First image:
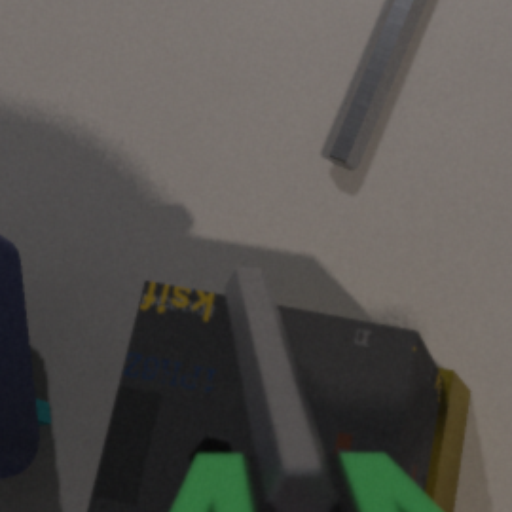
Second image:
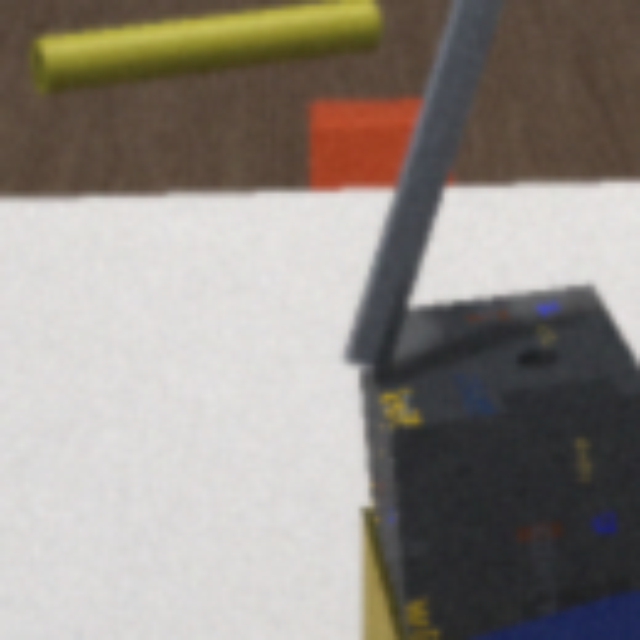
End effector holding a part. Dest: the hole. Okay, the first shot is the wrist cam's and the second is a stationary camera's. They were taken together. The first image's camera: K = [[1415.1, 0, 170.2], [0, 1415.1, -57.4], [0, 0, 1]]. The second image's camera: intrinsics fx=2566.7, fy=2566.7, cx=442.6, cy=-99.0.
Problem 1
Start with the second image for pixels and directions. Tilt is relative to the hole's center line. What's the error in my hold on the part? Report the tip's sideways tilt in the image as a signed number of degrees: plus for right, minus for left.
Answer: -22°

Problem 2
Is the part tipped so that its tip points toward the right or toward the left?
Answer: Its tip points toward the left.

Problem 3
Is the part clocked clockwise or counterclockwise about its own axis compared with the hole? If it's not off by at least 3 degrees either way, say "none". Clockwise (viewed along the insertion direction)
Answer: counterclockwise

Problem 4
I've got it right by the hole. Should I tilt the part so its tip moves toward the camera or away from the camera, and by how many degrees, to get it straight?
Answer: Tip away from the camera, 26°

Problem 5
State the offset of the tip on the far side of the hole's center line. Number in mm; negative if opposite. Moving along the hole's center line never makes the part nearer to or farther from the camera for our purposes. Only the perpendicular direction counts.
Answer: -3.0

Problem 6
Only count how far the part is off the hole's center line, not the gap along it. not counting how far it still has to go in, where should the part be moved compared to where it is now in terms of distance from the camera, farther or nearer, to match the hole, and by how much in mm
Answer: farther, 3.0 mm

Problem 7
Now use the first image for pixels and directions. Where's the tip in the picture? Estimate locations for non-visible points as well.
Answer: (247, 287)

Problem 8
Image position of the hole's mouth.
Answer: (212, 461)

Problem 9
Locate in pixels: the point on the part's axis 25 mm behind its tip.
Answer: (259, 334)

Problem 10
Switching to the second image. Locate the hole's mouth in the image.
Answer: (539, 358)

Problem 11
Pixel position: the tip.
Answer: (363, 369)

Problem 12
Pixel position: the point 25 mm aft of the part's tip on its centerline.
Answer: (415, 202)

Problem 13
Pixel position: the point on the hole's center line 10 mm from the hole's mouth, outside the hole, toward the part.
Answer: (534, 293)

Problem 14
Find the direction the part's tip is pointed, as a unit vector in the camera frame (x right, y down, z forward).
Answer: [-0.30, 0.93, -0.22]

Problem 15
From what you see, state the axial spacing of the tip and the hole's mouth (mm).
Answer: 1.9

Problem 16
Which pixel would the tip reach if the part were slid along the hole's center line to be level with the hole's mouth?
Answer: (364, 381)

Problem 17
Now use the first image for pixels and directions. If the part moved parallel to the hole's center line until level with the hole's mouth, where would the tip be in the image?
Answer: (250, 290)

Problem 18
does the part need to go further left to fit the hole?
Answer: yes

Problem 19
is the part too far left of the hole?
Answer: no

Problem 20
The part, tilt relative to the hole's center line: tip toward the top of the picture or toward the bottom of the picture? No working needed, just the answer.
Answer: up
